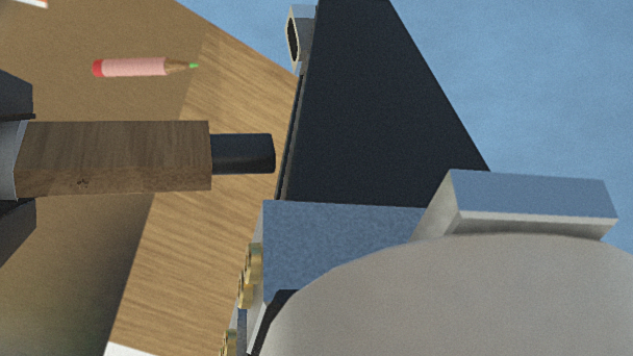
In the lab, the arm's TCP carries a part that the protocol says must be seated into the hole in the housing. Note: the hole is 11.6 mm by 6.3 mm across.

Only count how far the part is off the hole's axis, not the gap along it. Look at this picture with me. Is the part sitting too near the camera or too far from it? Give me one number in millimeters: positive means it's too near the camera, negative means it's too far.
+23.4 mm

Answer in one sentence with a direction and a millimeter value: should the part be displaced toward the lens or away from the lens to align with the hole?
It should be displaced 23.4 mm away from the lens.

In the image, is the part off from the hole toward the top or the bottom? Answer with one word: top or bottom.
bottom

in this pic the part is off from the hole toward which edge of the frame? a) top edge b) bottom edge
b

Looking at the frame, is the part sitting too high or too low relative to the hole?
Too low

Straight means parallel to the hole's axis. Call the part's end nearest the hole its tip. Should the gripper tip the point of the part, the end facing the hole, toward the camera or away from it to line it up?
Away from it

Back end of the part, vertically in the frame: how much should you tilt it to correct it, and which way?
2°, down

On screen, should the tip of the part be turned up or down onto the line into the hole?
up
